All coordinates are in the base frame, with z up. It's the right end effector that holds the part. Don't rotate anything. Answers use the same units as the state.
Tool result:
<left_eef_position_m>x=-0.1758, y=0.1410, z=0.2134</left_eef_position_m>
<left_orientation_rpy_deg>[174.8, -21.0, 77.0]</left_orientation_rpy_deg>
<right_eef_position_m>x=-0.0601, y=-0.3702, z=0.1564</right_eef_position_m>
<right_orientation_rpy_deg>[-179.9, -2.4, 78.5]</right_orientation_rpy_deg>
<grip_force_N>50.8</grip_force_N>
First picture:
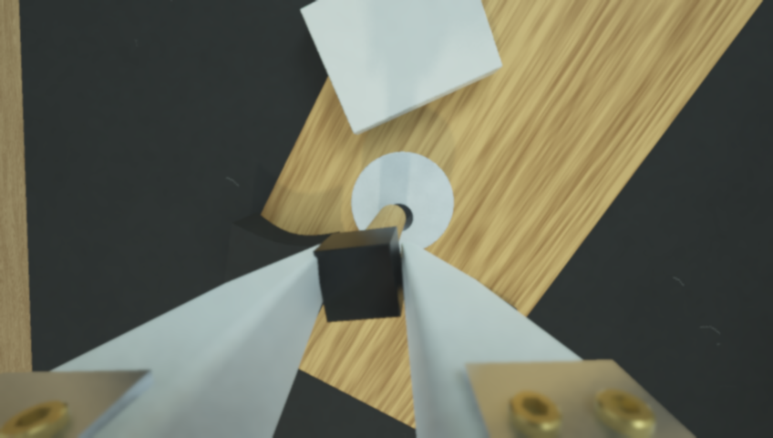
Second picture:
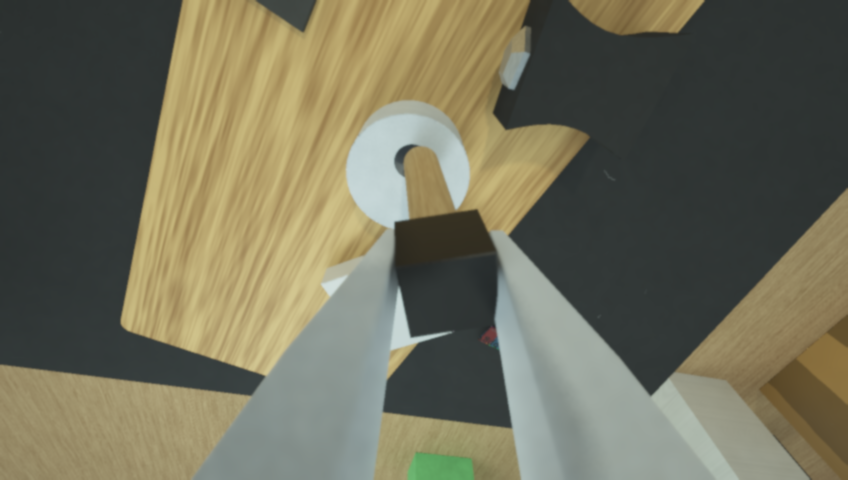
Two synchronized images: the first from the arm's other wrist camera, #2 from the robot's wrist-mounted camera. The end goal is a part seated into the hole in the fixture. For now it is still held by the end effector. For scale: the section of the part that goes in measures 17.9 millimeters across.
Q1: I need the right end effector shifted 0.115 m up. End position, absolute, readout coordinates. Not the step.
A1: x=-0.0601, y=-0.3702, z=0.2714
